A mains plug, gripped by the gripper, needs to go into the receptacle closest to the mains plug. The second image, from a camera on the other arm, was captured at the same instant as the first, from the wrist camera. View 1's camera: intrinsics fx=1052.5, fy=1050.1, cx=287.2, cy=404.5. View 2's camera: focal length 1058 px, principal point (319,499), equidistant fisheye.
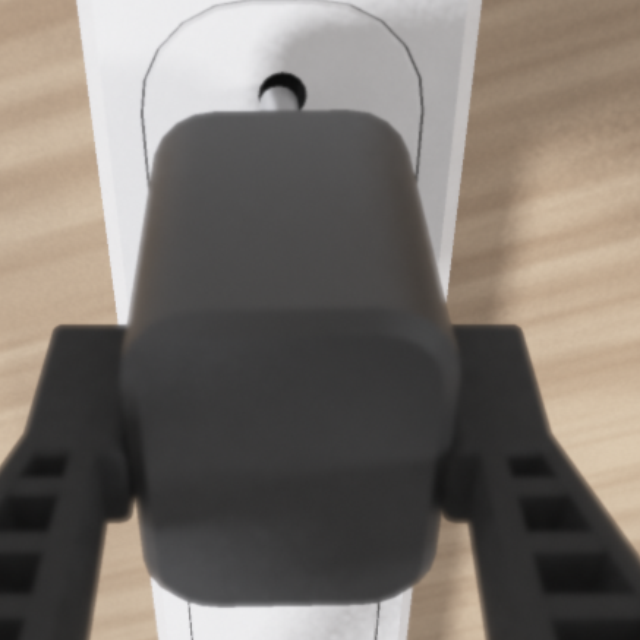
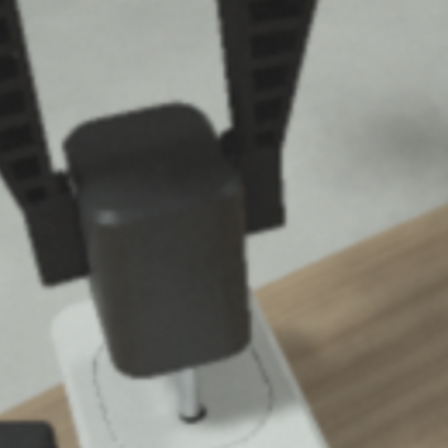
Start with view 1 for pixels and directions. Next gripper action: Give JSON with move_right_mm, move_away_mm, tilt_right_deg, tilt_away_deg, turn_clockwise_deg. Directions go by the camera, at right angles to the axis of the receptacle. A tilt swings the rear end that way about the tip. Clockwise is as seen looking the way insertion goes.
{"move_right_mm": 0.5, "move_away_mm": -0.4, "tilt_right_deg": 0, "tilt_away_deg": 0, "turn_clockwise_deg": 0}
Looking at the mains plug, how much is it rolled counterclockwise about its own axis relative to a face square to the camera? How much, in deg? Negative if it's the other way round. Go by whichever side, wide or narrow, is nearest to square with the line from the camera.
-2
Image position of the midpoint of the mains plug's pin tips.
(279,177)
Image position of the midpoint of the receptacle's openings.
(282,170)
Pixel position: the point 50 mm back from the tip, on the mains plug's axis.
(289,461)
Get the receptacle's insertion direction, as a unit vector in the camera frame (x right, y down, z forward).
[-0.03, -0.65, 0.76]
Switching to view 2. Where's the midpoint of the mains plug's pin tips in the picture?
(178,378)
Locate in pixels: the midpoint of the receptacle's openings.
(180,380)
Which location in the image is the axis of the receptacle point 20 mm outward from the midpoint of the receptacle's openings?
(170,305)
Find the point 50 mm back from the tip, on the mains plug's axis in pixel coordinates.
(148,167)
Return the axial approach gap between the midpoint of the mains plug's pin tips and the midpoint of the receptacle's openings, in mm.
1 mm
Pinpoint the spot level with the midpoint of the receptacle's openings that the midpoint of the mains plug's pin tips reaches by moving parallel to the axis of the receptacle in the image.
(178,382)
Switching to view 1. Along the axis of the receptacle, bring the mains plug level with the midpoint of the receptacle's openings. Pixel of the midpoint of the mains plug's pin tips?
(279,172)
